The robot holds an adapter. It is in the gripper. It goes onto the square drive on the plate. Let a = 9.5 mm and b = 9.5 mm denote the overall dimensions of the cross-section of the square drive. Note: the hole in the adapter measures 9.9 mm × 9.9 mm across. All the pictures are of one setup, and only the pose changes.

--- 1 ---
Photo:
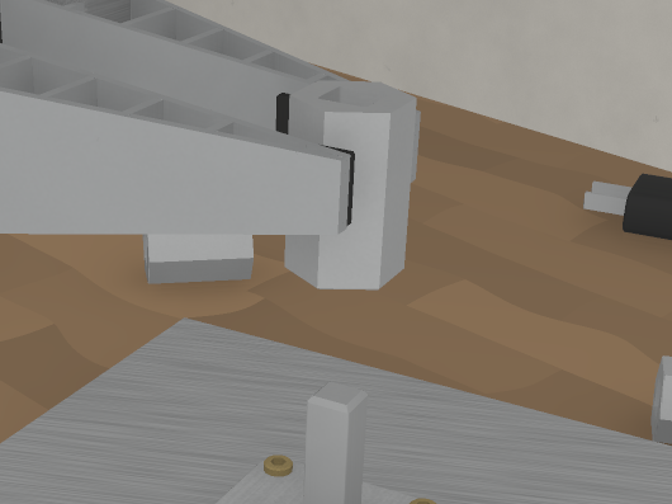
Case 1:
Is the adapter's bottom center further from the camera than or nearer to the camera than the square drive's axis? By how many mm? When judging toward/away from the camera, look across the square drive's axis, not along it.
0 mm
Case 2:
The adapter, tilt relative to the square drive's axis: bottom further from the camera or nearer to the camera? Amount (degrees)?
0°
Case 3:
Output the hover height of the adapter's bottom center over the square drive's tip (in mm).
27

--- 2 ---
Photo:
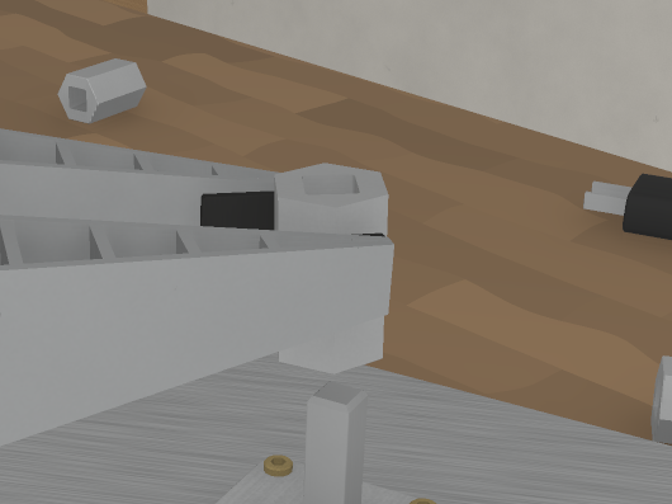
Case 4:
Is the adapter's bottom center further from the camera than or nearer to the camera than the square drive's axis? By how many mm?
3 mm nearer
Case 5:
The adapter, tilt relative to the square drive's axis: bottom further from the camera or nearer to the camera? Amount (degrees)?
1° further
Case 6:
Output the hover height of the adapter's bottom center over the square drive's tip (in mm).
11

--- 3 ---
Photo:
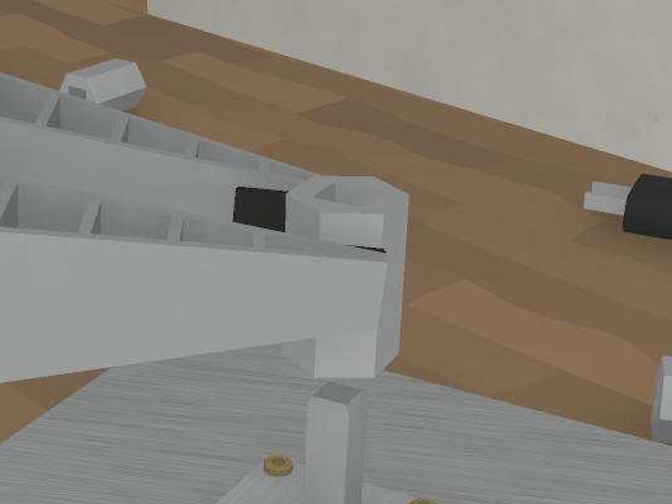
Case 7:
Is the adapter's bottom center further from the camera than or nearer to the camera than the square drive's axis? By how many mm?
0 mm
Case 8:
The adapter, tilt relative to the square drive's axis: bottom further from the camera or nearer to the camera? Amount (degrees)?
0°
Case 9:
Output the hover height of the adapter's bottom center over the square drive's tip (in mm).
8

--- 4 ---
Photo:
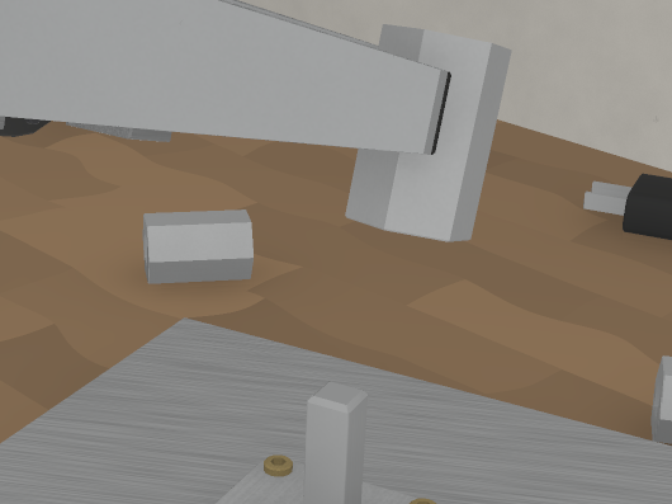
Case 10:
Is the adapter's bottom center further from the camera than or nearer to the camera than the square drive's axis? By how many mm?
14 mm nearer
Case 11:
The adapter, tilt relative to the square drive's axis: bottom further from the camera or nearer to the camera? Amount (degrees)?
16° nearer
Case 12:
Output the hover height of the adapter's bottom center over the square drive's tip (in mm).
41

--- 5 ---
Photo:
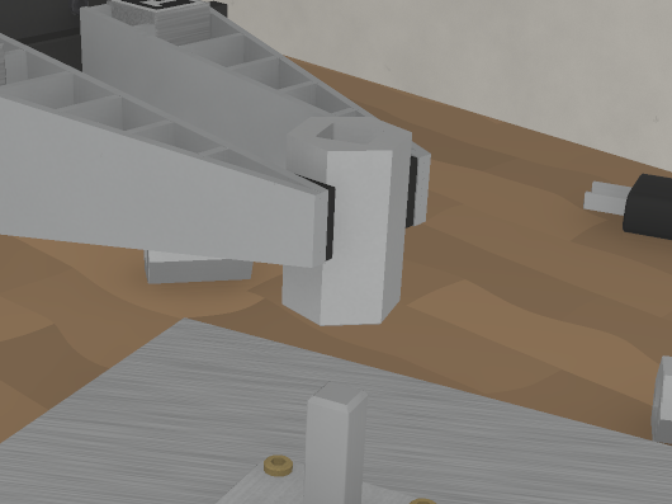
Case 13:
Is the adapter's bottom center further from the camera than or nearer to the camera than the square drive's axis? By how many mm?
3 mm nearer
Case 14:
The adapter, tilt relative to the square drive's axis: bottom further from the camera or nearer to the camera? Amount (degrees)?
0°
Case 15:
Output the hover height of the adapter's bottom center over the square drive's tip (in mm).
21

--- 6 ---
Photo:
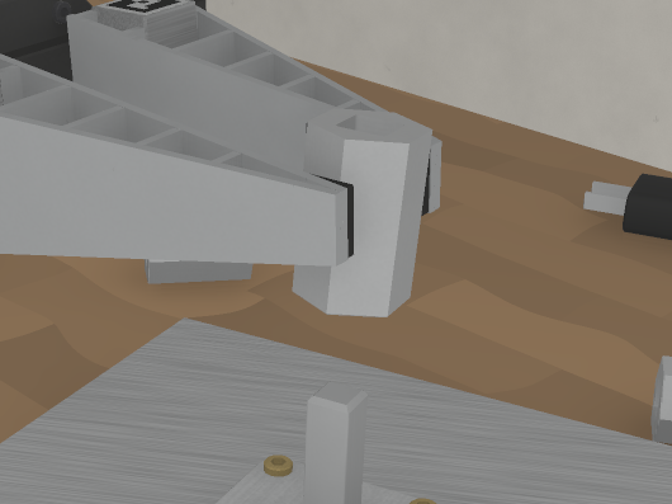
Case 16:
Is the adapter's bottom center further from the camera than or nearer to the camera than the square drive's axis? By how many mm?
1 mm nearer
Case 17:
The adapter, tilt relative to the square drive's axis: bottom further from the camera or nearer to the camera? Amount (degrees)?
1° nearer
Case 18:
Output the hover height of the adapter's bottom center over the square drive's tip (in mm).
22

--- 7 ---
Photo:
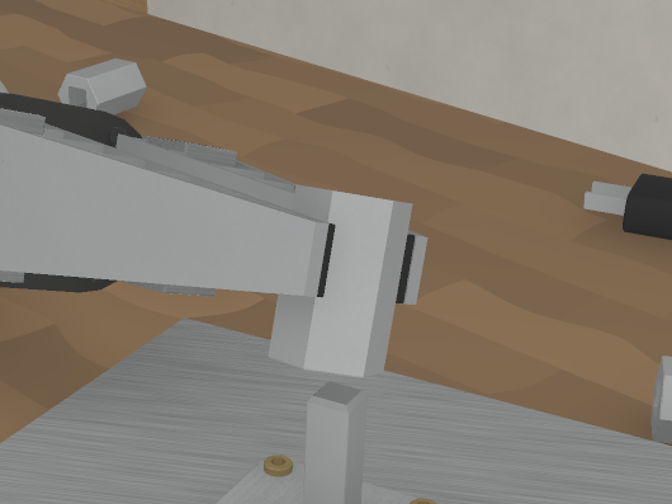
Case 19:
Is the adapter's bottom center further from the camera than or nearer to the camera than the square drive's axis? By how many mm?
5 mm nearer
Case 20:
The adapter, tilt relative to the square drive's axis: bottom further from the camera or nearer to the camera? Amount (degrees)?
20° nearer
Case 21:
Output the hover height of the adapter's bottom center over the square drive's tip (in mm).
8

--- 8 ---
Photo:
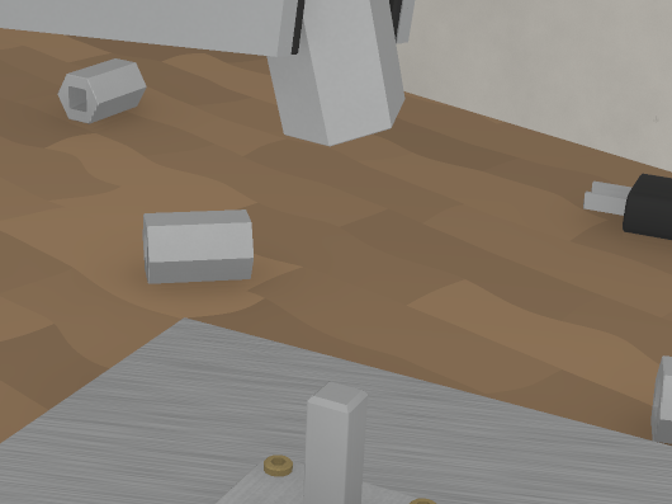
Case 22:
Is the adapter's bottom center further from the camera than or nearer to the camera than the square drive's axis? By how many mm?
2 mm nearer
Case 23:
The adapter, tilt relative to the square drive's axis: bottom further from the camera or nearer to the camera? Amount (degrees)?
8° further
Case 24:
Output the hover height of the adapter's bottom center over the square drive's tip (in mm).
57
